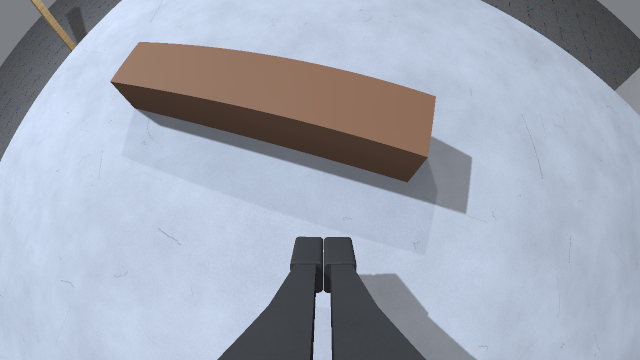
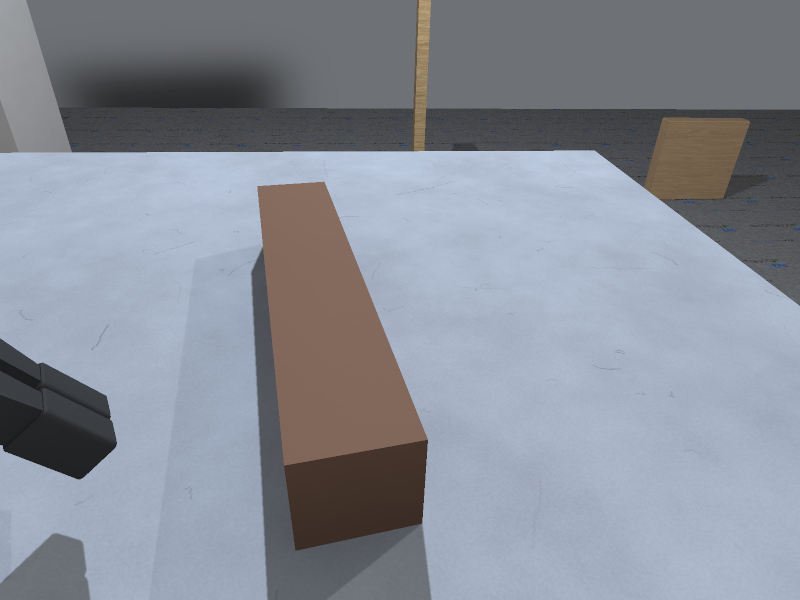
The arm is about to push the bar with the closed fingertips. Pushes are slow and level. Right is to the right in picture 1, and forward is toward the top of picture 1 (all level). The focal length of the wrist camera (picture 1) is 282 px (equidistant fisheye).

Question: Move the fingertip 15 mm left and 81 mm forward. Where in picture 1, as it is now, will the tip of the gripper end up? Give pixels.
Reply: (292, 83)

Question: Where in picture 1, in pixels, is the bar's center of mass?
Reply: (250, 95)

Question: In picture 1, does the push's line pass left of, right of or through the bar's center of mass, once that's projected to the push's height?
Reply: Right of it

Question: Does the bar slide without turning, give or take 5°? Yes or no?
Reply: No
